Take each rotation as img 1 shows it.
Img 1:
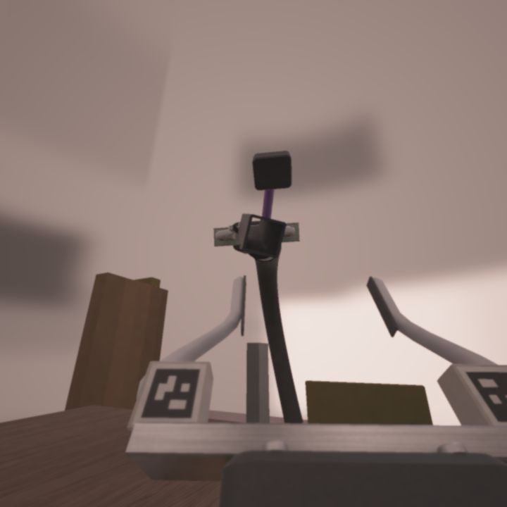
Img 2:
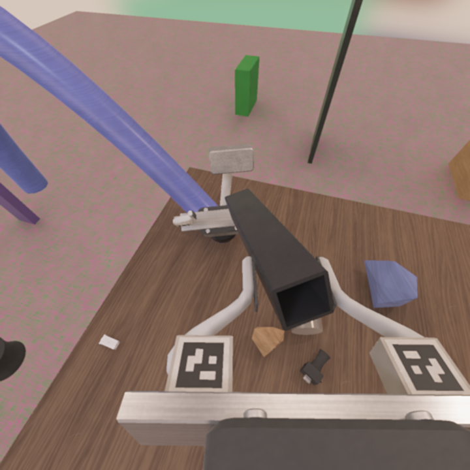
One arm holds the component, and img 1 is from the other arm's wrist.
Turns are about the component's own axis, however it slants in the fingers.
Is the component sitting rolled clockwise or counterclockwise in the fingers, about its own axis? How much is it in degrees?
Clockwise, 18 degrees
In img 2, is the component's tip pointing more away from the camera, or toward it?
Away
